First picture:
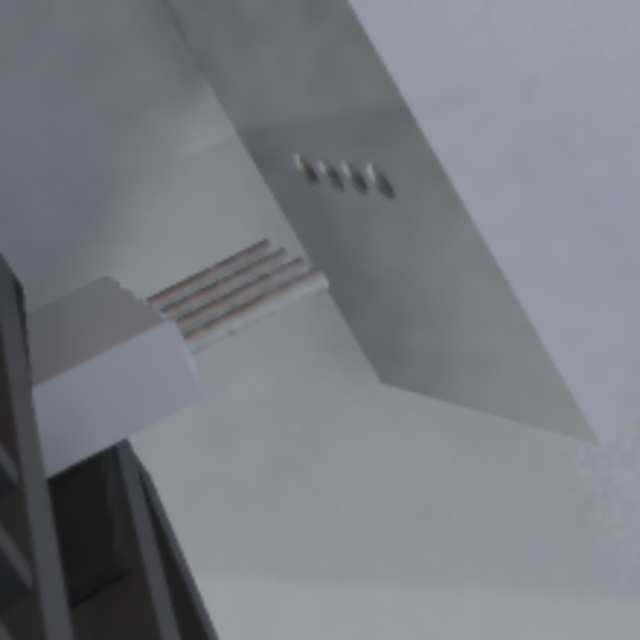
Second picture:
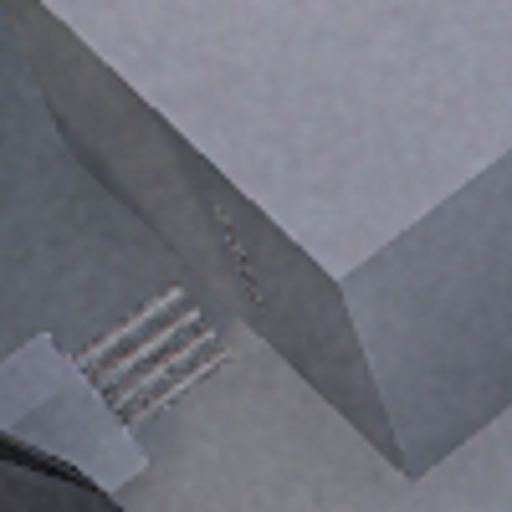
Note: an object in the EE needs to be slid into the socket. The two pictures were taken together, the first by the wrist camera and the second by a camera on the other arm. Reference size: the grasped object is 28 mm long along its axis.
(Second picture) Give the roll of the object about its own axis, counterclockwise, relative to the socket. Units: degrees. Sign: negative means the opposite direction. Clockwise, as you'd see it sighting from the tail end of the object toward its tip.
-0.5

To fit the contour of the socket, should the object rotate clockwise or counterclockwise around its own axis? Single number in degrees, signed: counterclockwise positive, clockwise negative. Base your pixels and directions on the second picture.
0.5

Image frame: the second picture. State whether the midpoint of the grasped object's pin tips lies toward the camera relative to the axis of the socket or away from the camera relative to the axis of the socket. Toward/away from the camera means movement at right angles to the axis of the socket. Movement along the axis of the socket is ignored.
toward

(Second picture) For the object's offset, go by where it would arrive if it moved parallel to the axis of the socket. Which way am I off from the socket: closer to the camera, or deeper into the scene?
Closer to the camera.

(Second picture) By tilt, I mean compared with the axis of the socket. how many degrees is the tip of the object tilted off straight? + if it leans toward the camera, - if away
+9.5°
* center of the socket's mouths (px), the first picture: (342, 176)
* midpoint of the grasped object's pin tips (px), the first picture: (296, 262)
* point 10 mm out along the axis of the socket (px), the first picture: (154, 305)
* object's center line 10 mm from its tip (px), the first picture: (85, 368)
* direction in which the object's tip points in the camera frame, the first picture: [0.89, -0.42, 0.15]
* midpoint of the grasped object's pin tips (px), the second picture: (204, 320)
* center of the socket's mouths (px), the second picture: (240, 259)
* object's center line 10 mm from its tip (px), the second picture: (47, 436)
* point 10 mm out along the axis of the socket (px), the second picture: (88, 373)
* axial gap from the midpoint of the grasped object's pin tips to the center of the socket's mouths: 3.8 mm
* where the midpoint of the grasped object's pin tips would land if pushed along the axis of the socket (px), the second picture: (260, 278)
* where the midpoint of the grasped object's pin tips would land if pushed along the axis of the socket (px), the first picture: (366, 214)
